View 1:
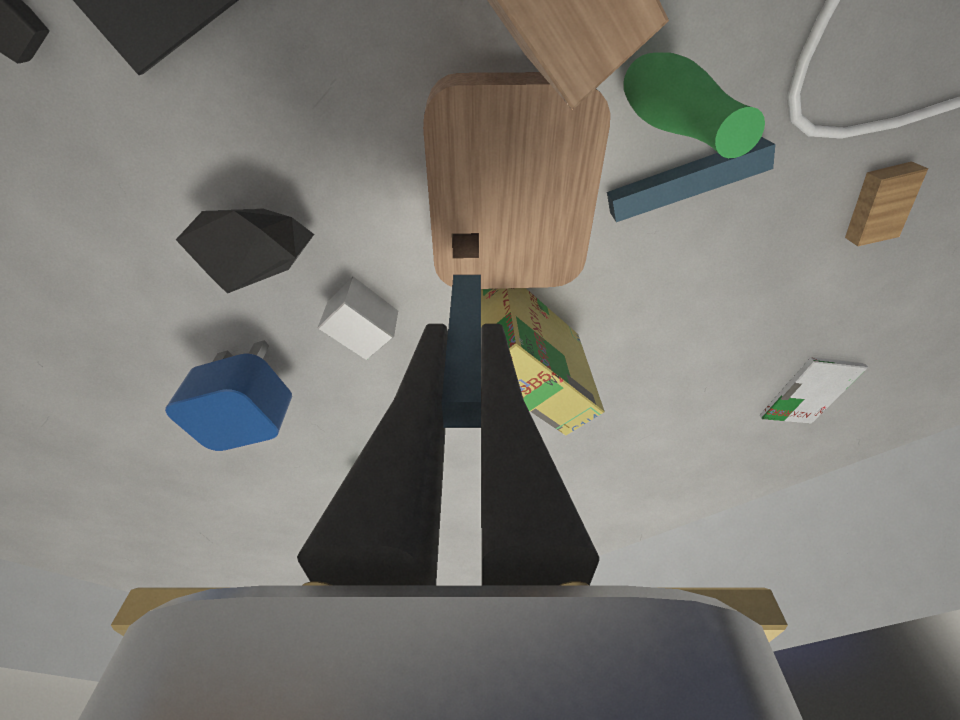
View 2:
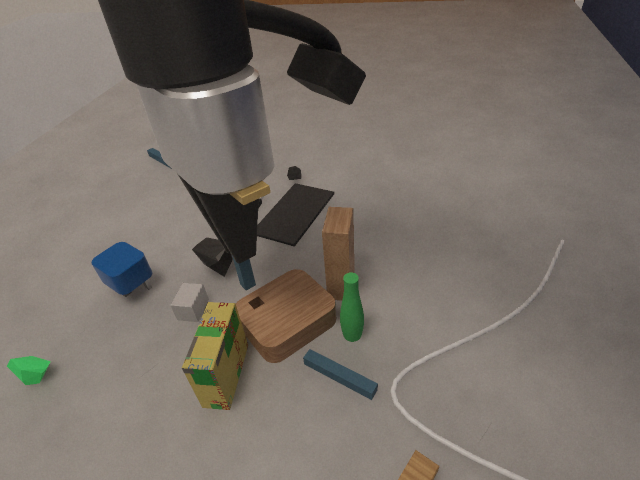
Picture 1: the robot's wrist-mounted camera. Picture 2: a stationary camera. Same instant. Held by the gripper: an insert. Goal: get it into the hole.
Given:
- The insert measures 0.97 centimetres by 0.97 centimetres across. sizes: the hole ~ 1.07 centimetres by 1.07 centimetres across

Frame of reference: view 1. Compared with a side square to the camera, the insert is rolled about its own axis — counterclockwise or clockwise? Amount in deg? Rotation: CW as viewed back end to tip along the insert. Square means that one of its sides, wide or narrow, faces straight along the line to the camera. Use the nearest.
3° counterclockwise

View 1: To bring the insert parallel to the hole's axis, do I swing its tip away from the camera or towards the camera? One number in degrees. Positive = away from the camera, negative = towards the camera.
-1

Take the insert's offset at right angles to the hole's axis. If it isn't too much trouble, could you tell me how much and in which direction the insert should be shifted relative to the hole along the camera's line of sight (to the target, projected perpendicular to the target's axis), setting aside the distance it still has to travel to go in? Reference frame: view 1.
3 mm toward the camera

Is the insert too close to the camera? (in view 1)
No.
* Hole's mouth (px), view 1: (465, 246)
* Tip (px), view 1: (467, 286)
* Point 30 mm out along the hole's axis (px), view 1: (467, 286)
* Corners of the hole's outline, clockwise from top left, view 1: (451, 233), (479, 233), (479, 257), (452, 258)
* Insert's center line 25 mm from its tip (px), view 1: (465, 328)
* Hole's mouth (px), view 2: (256, 302)
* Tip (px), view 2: (248, 284)
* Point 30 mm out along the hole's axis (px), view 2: (250, 278)
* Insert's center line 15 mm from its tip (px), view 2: (244, 271)
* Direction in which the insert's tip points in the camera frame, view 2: [0.09, 0.77, 0.63]
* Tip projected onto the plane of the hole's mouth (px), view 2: (253, 304)
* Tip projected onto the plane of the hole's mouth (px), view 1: (465, 252)
